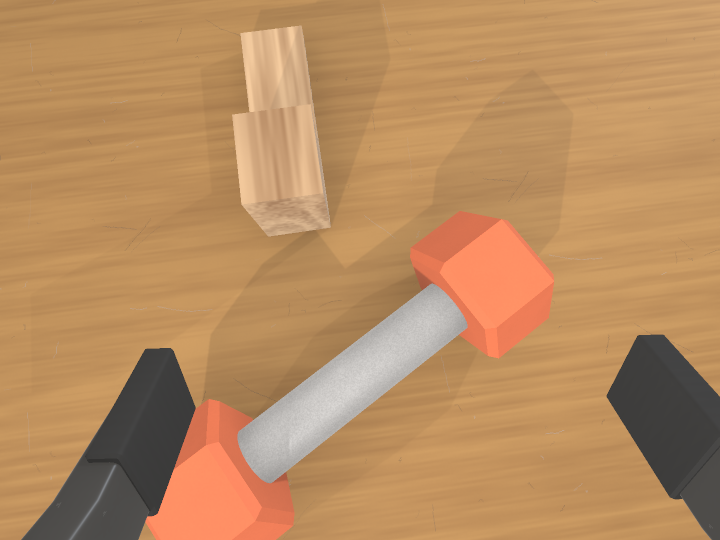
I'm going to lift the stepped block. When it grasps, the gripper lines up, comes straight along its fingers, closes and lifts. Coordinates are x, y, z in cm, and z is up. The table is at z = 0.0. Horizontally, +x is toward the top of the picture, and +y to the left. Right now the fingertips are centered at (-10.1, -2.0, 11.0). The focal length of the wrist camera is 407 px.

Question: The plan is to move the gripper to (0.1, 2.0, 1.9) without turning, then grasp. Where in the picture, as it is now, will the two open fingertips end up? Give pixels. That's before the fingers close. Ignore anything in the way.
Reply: (196, 142) and (391, 137)

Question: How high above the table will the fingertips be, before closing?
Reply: 1.9 cm

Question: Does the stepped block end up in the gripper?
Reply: Yes
